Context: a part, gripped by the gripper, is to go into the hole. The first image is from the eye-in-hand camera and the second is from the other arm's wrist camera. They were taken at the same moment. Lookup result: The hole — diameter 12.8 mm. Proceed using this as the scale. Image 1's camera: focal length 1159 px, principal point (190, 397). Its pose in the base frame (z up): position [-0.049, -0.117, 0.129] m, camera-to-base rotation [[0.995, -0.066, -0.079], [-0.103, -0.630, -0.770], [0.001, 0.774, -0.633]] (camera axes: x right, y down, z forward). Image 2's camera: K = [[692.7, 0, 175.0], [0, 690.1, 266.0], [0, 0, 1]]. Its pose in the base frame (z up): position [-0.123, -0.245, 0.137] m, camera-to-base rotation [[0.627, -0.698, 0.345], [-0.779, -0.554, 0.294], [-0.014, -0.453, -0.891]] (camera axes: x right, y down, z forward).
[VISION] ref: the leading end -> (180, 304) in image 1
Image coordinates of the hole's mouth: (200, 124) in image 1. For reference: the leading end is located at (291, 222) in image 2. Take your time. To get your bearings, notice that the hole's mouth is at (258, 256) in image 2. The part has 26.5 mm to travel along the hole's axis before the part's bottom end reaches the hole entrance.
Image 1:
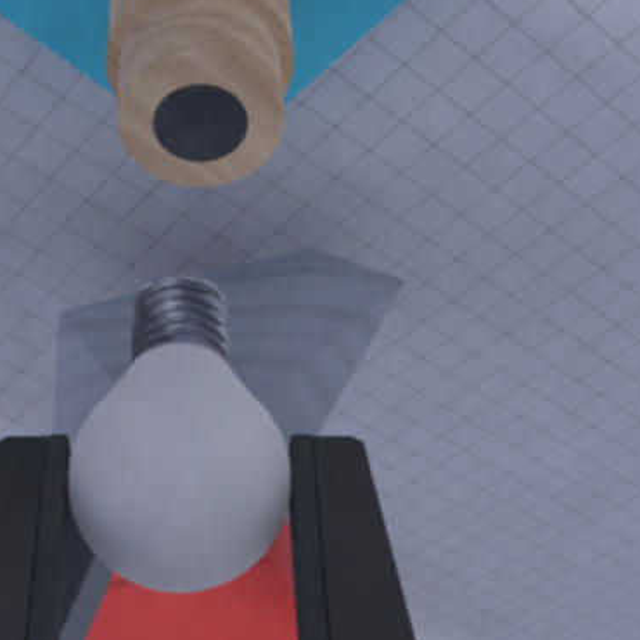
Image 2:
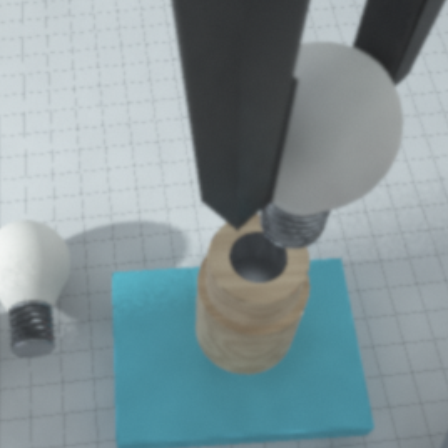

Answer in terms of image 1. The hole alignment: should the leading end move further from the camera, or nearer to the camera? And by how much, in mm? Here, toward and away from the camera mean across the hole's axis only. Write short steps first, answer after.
Image 1: leading end at (180, 304), hole at (200, 124)
Image 2: leading end at (291, 222), hole at (258, 256)
Let g be the gap along the axis, d the offset away from image 1's camera, and s the offset to the right in image 1
s ≈ -2.7 mm
In image 1 it looks 21.7 mm out along the axis: 0.61 g + 0.79 d + 0.01 s = 21.7
In image 2 it looks 7.3 mm out along the axis: 0.47 g - 0.46 d + 0.75 s = 7.3
Solving: g = 26.6 mm, d = 6.9 mm
Final answer: 6.9 mm nearer

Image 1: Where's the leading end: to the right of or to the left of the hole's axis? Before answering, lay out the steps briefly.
Leading end at (180, 304), hole at (200, 124)
Gap along the axis ≈ 26.5 mm
Pushed straight in, it lands at (180, 166)
Its miss has a component of 19.6 px to the left
Scale that way ≈ 7.37 px/mm
Offset = 19.6 / 7.37 = 2.7 mm
Final answer: left

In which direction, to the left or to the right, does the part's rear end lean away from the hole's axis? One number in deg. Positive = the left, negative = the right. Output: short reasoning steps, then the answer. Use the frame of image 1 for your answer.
Leading end at (180, 304)
30 mm back along its center line: (179, 506)
If it were straight, that would be at (178, 507)
The difference has a component of 0.7 px to the right
At about 9.34 px/mm, that's 0.7 / 9.34 = 0.1 mm
Its rear end leans asin(0.1 / 30) = 0° that way
Final answer: 0
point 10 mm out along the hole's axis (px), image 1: (200, 173)
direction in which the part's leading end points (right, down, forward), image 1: [0.00, -0.77, 0.64]
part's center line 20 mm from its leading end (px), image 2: (308, 155)
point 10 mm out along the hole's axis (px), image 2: (263, 234)
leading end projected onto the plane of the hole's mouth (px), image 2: (275, 285)

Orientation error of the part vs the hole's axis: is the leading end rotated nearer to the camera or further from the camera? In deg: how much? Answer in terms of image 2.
0°
